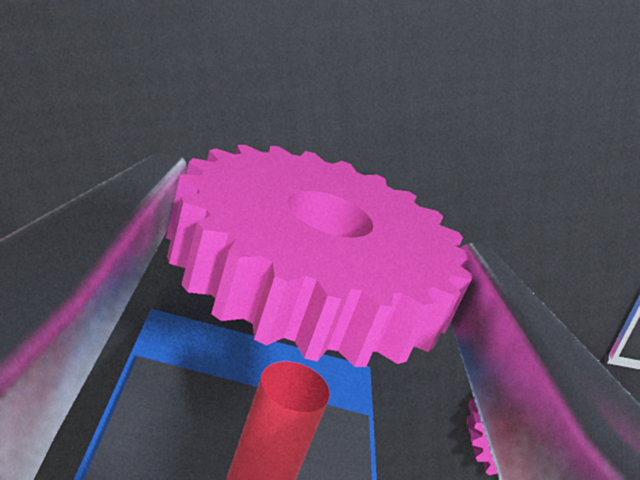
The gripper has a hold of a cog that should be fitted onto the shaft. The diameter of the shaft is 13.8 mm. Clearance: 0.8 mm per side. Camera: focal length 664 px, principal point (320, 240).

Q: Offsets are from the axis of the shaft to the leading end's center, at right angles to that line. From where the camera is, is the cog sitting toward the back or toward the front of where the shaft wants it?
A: back

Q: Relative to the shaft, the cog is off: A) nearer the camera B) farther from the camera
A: B

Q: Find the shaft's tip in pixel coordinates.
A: (295, 385)

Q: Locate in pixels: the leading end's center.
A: (311, 267)

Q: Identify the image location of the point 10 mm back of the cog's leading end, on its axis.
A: (328, 219)

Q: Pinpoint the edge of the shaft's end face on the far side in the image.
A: (302, 364)

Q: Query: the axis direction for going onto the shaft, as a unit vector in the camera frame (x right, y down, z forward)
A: [-0.30, 0.84, 0.46]

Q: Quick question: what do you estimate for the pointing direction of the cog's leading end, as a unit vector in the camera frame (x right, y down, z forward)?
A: [-0.30, 0.84, 0.46]

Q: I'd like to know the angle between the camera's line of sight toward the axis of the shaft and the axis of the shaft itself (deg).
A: 50 deg

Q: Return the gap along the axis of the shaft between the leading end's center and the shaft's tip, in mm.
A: 25.0 mm

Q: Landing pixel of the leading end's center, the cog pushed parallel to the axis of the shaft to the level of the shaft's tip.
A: (274, 371)

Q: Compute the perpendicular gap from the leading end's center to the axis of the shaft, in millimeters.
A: 5.1 mm
